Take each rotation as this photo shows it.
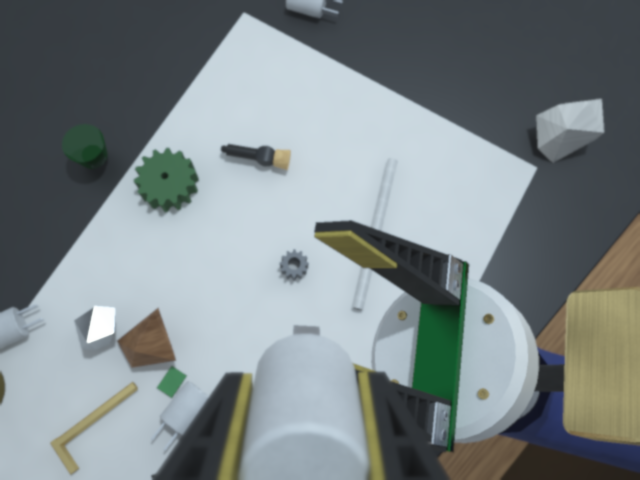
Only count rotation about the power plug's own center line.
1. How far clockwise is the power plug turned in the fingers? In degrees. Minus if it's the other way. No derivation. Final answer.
4.3
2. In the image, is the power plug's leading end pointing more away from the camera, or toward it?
away
